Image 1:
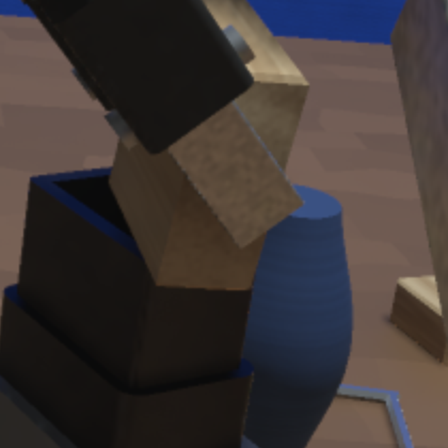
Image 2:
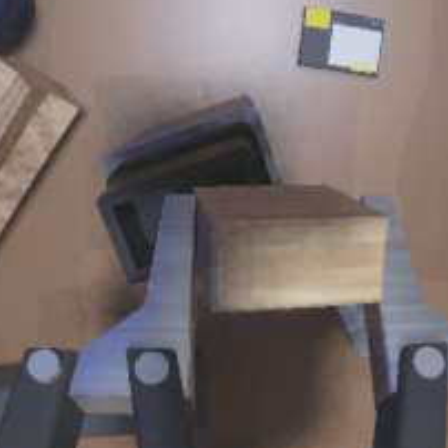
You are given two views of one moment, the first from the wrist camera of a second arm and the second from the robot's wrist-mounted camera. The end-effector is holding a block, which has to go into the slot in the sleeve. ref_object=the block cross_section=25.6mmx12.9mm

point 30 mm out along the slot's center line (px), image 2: (172, 270)
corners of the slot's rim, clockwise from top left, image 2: (111, 206), (240, 162), (262, 229), (137, 270)
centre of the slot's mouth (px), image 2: (186, 217)
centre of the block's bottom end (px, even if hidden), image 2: (259, 218)
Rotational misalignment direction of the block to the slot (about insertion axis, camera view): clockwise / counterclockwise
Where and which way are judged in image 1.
clockwise
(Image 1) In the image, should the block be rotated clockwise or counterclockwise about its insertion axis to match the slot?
counterclockwise
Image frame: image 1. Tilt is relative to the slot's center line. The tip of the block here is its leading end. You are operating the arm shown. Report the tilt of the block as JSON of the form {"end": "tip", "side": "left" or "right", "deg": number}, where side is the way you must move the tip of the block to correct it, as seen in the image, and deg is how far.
{"end": "tip", "side": "right", "deg": 5}
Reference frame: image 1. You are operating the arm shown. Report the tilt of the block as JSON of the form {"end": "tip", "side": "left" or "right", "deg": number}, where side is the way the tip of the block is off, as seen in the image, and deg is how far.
{"end": "tip", "side": "left", "deg": 5}
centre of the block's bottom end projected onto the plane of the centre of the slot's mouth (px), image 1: (172, 252)
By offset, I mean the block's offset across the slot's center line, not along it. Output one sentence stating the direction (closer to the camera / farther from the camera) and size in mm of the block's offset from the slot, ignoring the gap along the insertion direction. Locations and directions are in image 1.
The block is 13.1 mm closer to the camera.
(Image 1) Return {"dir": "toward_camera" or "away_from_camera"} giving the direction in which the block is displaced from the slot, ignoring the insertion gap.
{"dir": "toward_camera"}
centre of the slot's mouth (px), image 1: (140, 211)
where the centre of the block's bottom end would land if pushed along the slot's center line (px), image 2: (259, 215)
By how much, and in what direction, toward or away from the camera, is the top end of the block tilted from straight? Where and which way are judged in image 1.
7° toward the camera
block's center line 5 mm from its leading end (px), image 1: (183, 207)
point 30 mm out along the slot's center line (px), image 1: (168, 12)
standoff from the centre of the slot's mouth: 2.1 mm
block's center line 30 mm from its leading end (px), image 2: (300, 262)
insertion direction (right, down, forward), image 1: [-0.08, 0.94, 0.33]
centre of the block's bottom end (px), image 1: (175, 238)
